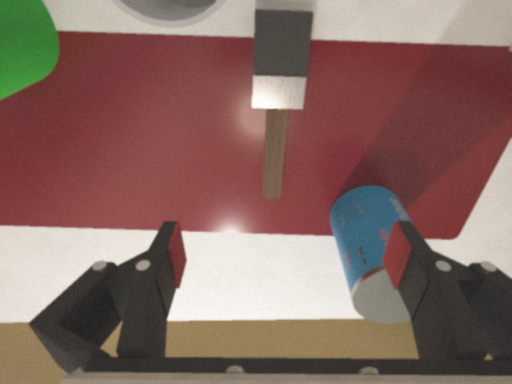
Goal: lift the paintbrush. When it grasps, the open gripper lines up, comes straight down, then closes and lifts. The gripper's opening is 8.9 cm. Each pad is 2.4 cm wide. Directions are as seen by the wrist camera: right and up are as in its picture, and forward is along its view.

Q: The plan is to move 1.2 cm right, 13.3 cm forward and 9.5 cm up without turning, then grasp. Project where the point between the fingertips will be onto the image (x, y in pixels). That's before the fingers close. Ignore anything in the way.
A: (284, 105)

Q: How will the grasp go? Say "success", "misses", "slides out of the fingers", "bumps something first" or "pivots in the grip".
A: success

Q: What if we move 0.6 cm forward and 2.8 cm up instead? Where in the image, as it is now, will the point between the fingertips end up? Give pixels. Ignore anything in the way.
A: (283, 178)

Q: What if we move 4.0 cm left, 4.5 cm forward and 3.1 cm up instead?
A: (208, 176)

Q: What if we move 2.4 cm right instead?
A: (340, 241)

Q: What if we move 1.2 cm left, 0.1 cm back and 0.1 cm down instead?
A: (256, 243)
